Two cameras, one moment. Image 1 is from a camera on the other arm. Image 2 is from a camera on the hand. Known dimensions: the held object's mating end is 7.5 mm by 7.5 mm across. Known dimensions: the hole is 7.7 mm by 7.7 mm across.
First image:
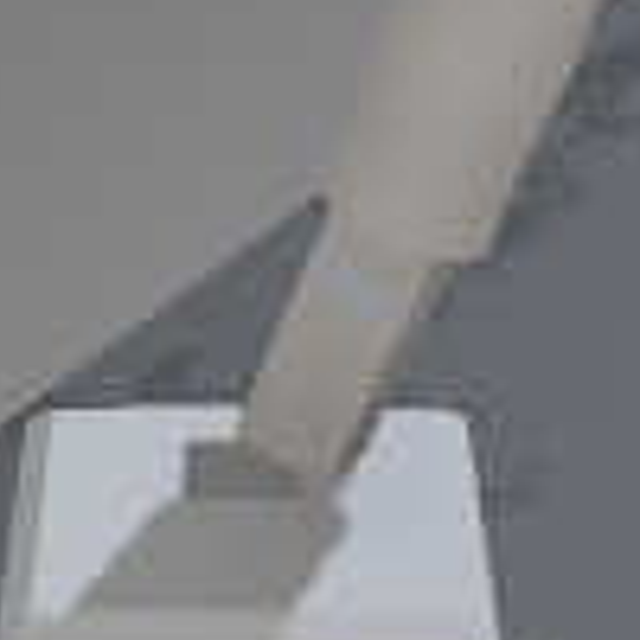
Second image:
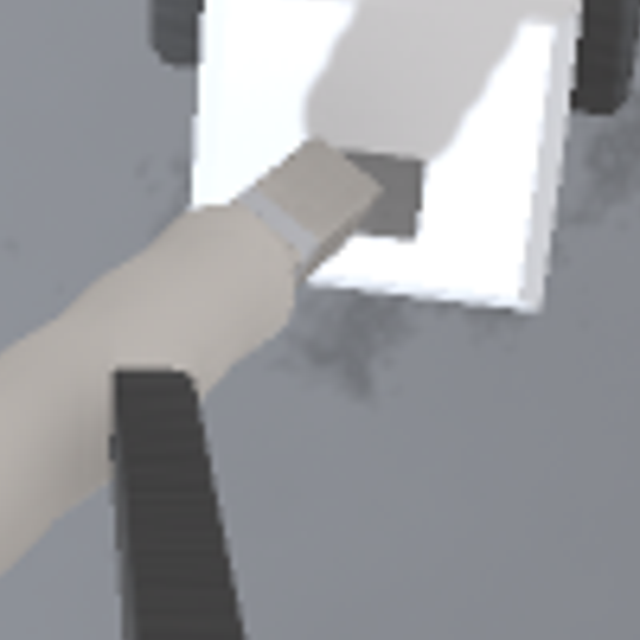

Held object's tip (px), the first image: (299, 444)
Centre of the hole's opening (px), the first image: (240, 467)
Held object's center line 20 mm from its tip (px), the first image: (414, 190)
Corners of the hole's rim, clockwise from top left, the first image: (185, 438), (296, 438), (298, 497), (182, 497)
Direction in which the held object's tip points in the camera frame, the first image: [-0.36, 0.80, 0.49]
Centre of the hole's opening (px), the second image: (377, 196)
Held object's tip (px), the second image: (330, 190)
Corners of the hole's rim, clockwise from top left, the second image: (336, 150), (426, 160), (417, 242), (328, 231)
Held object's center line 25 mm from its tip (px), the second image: (186, 309)
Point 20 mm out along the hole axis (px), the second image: (357, 305)
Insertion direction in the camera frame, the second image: [0.26, -0.44, 0.86]
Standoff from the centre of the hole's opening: 2.6 mm
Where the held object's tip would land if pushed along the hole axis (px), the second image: (333, 177)
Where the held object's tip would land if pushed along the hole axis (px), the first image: (298, 476)
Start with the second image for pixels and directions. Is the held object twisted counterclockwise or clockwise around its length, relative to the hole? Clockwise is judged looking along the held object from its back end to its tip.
Clockwise
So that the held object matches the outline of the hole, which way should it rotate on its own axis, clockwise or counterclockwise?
Counterclockwise
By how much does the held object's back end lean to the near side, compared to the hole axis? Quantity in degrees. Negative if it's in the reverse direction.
-3
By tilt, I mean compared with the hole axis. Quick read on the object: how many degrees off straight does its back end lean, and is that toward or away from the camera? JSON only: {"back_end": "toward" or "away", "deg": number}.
{"back_end": "away", "deg": 3}
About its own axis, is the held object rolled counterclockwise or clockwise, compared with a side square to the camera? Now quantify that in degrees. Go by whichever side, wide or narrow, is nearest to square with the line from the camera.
14° counterclockwise
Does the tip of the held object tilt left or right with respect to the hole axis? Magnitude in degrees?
21° right
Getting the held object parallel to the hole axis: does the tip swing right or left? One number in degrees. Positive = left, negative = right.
21
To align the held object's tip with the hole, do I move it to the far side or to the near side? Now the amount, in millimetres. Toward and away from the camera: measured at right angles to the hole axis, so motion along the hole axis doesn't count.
0.9 mm to the far side
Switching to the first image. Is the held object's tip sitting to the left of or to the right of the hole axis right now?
Right
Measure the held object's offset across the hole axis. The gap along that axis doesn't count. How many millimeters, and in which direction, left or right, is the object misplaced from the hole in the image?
3.9 mm, right
